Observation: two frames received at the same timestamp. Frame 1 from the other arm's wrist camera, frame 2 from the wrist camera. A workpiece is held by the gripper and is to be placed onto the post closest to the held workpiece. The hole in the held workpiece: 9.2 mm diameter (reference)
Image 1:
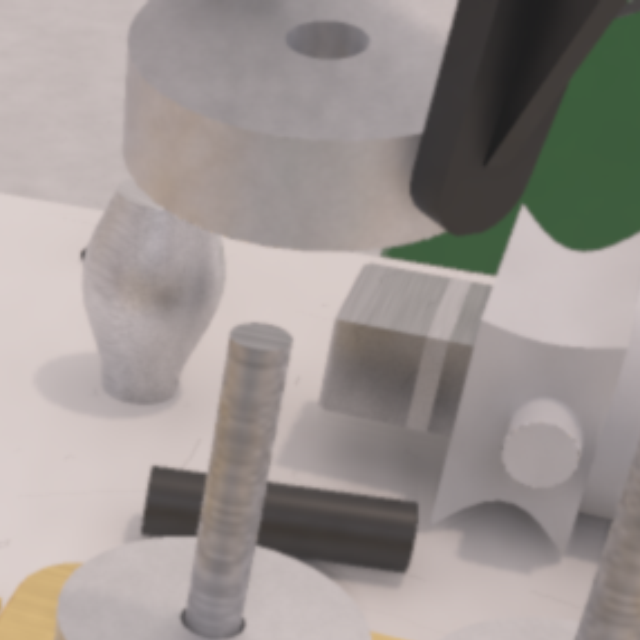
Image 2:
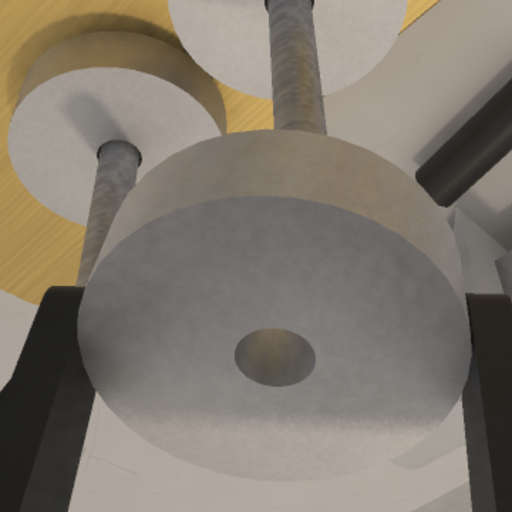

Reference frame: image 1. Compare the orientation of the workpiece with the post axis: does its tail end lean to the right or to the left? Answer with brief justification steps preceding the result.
Leading end at (312, 149)
10 mm back along its center line: (323, 68)
If it were straight, that would be at (328, 62)
The difference has a component of 3.4 px to the left
At about 9.07 px/mm, that's 3.4 / 9.07 = 0.4 mm
Its tail end leans asin(0.4 / 10) = 2° that way, so its leading end points to the right
Answer: left

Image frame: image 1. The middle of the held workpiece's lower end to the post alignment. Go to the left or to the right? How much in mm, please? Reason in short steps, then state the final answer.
Leading end at (312, 149), post at (261, 336)
Gap along the axis ≈ 25.6 mm
Pushed straight on, it lands at (277, 348)
Its miss has a component of 18.0 px to the right
Scale that way ≈ 8.1 px/mm
Offset = 18.0 / 8.1 = 2.2 mm
Answer: left, 2.2 mm

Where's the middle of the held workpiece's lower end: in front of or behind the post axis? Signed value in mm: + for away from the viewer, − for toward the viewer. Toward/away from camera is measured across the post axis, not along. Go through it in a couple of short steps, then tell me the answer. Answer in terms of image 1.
Image 1: leading end at (312, 149), post at (261, 336)
Image 2: leading end at (284, 282), post at (302, 152)
Let g be the gap along the axis, d the offset away from image 1's camera, and s the offset to the right in image 1
s ≈ 2.2 mm
In image 1 it looks 22.0 mm out along the axis: 0.91 g + 0.42 d = 22.0
In image 2 it looks -3.6 mm across the axis (right is positive): 0.76 d - 0.65 s = -3.6
Solving: g = 25.5 mm, d = -2.9 mm
Answer: -2.9

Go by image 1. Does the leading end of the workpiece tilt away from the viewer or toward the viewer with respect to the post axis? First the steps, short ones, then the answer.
Leading end at (312, 149)
10 mm back along its center line: (323, 68)
If it were straight, that would be at (328, 62)
The difference has a component of 4.7 px toward the viewer
At about 2.72 px/mm, that's 4.7 / 2.72 = 1.7 mm
Its tail end leans asin(1.7 / 10) = 10° that way, so its leading end points away from the viewer
Answer: away
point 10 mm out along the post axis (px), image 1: (273, 262)
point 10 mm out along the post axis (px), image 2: (306, 198)
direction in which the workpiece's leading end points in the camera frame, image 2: [0.02, -0.60, 0.80]
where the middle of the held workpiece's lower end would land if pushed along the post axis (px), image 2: (278, 153)
